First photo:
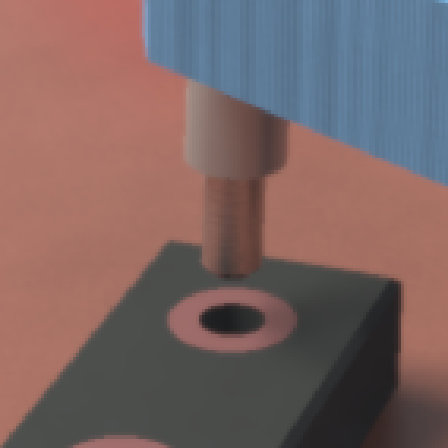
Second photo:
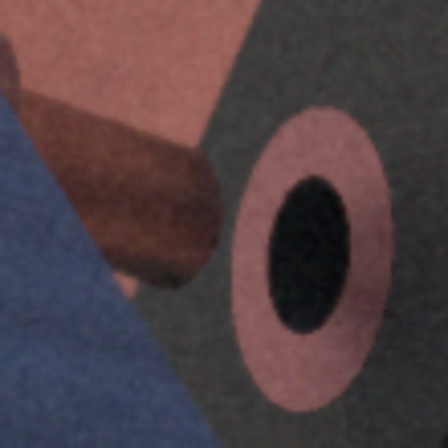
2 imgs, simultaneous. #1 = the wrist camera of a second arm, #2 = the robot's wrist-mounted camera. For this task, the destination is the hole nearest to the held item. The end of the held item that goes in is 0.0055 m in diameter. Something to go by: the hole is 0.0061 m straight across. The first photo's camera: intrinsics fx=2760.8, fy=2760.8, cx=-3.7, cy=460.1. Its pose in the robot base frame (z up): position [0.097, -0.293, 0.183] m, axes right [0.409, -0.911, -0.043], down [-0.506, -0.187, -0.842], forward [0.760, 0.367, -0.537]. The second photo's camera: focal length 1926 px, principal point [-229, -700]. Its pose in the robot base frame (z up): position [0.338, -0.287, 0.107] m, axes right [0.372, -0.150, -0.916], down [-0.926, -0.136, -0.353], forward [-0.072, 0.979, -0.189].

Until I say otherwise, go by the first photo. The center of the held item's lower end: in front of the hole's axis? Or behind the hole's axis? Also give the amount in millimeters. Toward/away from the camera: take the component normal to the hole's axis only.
0.1 mm in front

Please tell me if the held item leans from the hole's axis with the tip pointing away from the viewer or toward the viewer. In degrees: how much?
2 deg toward
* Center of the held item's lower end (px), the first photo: [231, 269]
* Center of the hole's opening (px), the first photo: [232, 320]
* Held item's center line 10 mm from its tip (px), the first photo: [235, 168]
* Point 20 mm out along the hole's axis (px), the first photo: [232, 121]
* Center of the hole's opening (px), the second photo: [308, 254]
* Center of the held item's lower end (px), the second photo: [195, 223]
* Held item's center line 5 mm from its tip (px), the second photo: [91, 187]
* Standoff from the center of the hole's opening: 5.3 mm
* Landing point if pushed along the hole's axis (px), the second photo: [306, 256]
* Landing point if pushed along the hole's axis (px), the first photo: [231, 320]
